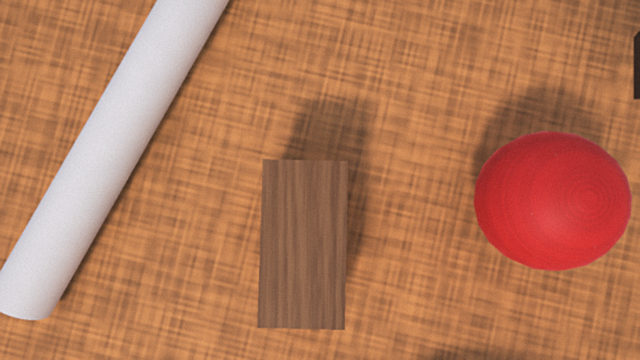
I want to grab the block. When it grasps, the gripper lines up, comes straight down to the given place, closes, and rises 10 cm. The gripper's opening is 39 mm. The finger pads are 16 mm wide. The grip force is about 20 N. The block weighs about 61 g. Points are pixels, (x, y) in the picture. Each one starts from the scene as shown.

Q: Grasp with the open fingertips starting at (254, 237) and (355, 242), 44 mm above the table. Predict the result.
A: It's held firmly, and lifts cleanly.

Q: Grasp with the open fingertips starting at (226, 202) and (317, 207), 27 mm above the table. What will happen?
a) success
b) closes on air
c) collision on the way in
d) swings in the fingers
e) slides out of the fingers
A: c

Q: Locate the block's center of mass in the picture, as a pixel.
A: (305, 238)
